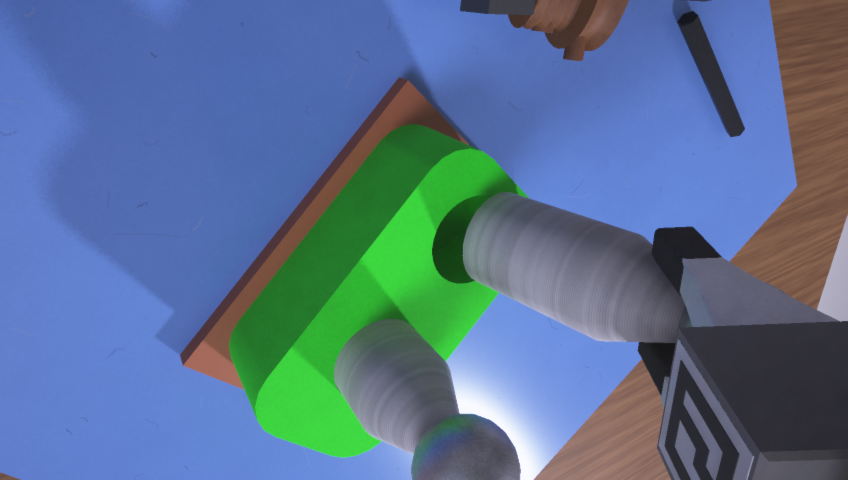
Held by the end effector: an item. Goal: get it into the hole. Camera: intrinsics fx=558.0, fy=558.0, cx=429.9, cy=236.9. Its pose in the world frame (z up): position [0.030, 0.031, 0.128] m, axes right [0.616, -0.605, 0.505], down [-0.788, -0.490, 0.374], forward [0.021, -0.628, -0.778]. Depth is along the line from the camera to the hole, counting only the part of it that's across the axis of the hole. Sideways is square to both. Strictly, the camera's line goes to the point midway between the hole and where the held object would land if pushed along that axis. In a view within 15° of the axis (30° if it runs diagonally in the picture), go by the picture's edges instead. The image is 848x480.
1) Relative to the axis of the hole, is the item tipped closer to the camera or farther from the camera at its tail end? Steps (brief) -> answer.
If it were straight, the item would be seen about 44° from end-on
It's seen about 53° from end-on
Its tail end leans 53 - 44 = 9° farther from the camera, so its leading end points closer to the camera
=> Farther
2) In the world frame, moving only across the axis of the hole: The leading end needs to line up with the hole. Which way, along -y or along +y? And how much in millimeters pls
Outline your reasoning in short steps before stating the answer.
Move down in the image ≈ 3.4 mm, along [-0.99, -0.11, 0.00]
Move farther from the camera ≈ -2.8 mm, along [0.11, -0.99, 0.00]
y: 3.4 × -0.11 + -2.8 × -0.99 = 2.4 mm
=> 2.4 mm +y
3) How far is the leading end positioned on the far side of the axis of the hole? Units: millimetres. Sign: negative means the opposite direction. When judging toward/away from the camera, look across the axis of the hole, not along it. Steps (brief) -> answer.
Leading end at (494, 237), hole at (473, 240)
Gap along the axis ≈ 2.8 mm
Pushed straight in, it lands at (488, 233)
Its miss has a component of 8.4 px farther from the camera
Scale that way ≈ 3.04 px/mm
Offset = 8.4 / 3.04 = 2.8 mm
=> +2.8
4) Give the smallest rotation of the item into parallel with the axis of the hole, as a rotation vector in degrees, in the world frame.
[-7, -9, 0]
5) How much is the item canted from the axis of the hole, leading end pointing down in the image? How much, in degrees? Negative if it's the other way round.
+8
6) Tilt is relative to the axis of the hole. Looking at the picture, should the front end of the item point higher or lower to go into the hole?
higher
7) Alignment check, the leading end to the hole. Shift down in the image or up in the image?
Down
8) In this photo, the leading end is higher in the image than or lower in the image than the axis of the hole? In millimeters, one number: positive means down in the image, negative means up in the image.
-3.4
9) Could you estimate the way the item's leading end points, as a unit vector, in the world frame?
[-0.16, 0.13, -0.98]
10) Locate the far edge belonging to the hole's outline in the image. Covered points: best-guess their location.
(501, 258)
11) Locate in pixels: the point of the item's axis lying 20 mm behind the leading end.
(564, 265)
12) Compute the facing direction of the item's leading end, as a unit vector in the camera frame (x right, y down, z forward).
[-0.67, -0.30, 0.68]
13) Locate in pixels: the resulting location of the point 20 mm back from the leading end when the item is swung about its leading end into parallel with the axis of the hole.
(551, 273)
